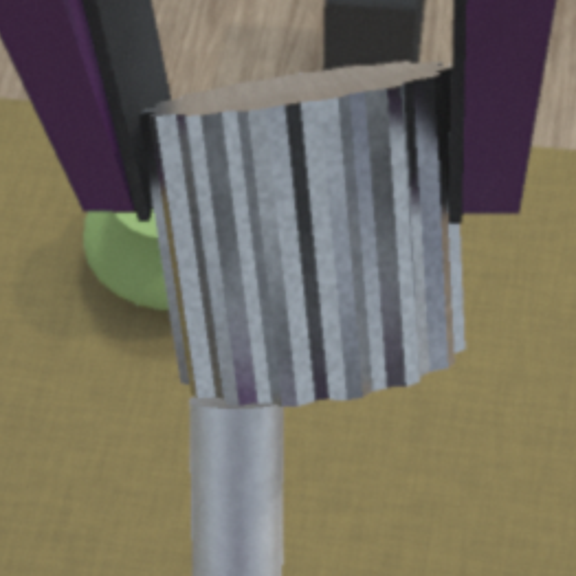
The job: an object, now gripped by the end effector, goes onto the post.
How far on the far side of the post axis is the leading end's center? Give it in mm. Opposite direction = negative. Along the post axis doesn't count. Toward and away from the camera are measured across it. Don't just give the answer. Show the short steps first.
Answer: Leading end at (320,360), post at (236,399)
Gap along the axis ≈ 4.0 mm
Pushed straight on, it lands at (319,407)
Its miss has a component of 7.7 px to the near side
Scale that way ≈ 2.24 px/mm
Offset = 7.7 / 2.24 = 3.4 mm
Answer: -3.4
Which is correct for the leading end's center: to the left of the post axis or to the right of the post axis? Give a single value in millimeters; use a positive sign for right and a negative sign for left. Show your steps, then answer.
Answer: Leading end at (320,360), post at (236,399)
Gap along the axis ≈ 4.0 mm
Pushed straight on, it lands at (319,407)
Its miss has a component of 82.7 px right
Scale that way ≈ 11.46 px/mm
Offset = 82.7 / 11.46 = 7.2 mm
Answer: 7.2
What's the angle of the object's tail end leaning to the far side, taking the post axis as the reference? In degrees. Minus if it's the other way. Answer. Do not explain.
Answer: -6
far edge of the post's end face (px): (238,390)
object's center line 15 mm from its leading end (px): (302,172)
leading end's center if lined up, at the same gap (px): (236,353)
